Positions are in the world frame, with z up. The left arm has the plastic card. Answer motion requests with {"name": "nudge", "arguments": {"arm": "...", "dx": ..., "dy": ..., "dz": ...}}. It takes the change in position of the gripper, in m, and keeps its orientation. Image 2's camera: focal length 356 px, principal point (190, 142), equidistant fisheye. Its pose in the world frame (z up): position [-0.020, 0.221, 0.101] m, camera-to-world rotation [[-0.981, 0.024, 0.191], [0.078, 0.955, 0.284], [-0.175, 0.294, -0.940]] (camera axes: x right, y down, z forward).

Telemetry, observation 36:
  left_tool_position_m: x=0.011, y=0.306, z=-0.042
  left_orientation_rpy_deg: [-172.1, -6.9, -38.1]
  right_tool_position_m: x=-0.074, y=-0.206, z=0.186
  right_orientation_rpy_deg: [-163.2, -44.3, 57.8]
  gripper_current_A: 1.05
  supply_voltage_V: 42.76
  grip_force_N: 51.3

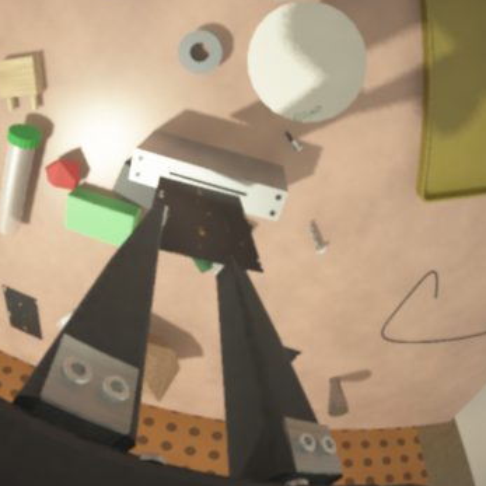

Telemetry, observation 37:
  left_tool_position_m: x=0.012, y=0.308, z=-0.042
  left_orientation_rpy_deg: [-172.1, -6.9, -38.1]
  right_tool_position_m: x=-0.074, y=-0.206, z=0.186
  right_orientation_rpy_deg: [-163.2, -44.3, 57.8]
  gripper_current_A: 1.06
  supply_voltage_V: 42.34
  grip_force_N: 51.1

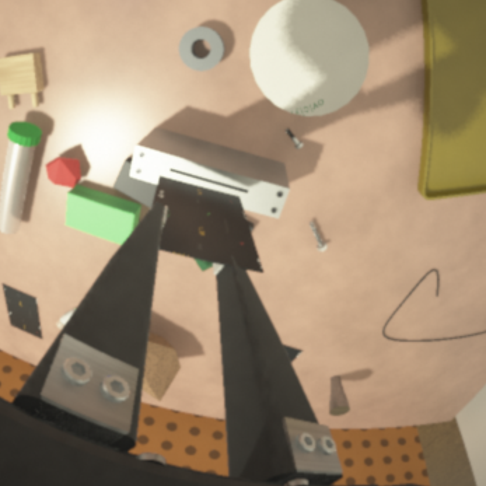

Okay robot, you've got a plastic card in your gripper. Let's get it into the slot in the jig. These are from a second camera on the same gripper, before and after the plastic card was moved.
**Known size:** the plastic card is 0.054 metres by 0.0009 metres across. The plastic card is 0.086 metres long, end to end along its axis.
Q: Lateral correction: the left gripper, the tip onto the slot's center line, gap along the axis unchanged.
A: {"name": "nudge", "arguments": {"arm": "left", "dx": -0.004, "dy": 0.002, "dz": 0.000}}
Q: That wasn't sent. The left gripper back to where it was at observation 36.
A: {"name": "nudge", "arguments": {"arm": "left", "dx": -0.001, "dy": -0.002, "dz": 0.000}}
